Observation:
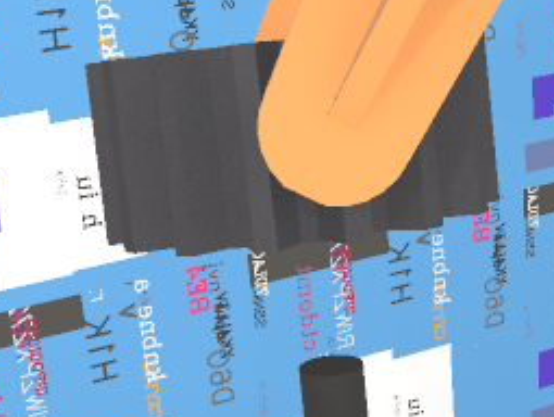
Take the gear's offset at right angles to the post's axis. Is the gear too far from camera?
Yes
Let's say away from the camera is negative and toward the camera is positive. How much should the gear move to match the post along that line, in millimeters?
+2 mm
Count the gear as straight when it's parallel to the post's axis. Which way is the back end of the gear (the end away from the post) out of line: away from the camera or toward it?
Away from the camera
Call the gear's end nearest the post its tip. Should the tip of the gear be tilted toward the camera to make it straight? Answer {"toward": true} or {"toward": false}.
{"toward": false}
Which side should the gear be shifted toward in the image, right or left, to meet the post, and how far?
Right, 2 mm
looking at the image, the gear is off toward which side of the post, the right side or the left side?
the left side
